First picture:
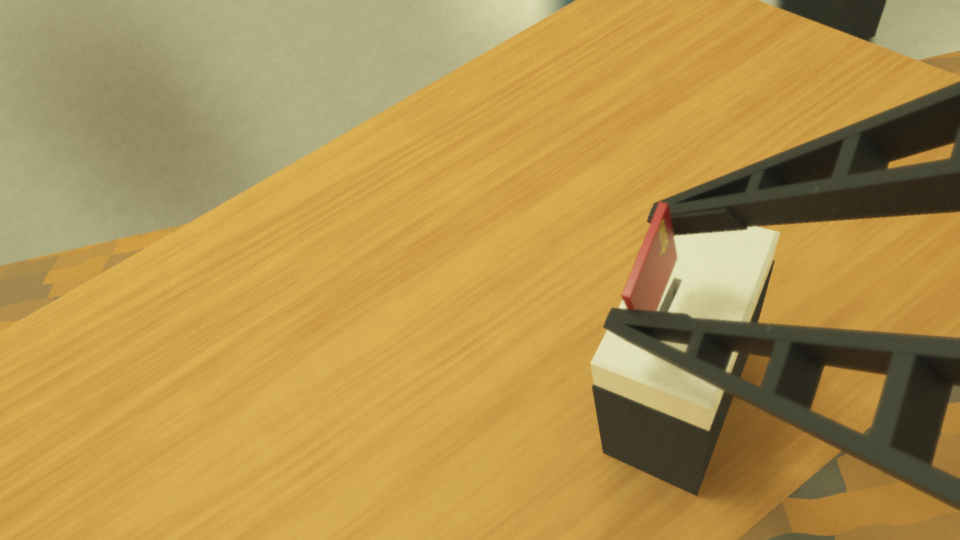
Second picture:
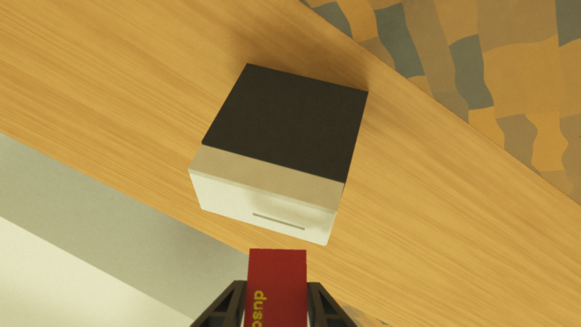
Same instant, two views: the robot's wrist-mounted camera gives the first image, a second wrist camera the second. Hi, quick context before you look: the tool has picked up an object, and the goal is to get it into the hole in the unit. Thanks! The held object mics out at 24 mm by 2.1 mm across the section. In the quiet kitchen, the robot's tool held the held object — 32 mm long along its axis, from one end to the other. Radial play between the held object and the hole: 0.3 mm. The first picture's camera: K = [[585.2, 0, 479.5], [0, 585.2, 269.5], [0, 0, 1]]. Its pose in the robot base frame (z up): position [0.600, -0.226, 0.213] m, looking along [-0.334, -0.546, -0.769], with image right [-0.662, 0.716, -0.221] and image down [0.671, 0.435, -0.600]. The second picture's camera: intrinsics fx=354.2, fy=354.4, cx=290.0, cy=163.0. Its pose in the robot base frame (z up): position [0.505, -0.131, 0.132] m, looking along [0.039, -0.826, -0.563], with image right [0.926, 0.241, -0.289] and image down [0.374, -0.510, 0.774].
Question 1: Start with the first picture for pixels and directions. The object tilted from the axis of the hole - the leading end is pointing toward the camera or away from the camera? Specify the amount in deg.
15° away
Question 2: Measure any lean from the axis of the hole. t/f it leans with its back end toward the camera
true
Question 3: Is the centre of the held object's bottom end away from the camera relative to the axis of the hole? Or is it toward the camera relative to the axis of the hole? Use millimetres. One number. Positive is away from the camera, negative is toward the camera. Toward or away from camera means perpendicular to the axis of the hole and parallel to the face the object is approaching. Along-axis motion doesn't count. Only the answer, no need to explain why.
-3.6
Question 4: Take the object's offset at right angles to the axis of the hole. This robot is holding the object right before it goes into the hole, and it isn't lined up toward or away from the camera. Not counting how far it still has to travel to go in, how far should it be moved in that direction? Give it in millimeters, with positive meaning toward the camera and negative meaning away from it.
-3.6 mm
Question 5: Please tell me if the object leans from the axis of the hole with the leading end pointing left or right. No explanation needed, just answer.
right
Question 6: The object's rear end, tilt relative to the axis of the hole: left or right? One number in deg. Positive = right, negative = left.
-6
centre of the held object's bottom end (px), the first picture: (658, 296)
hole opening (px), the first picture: (663, 310)
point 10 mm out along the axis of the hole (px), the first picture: (664, 290)
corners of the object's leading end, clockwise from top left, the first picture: (670, 256), (677, 258), (646, 337), (638, 335)
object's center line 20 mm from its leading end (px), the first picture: (650, 268)
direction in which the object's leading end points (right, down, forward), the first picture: [0.36, 0.37, 0.86]
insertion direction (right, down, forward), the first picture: [0.22, 0.60, 0.77]
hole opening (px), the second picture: (278, 221)
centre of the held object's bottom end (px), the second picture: (278, 249)
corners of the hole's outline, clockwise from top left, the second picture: (252, 212), (305, 228), (304, 230), (252, 215)
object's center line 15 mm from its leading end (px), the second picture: (276, 285)
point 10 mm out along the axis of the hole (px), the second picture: (271, 241)
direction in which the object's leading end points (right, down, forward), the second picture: [0.01, -0.82, 0.57]
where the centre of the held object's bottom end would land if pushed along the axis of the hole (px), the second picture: (286, 224)
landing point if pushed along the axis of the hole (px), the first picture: (658, 320)
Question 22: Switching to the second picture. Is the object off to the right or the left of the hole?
It's off to the right.
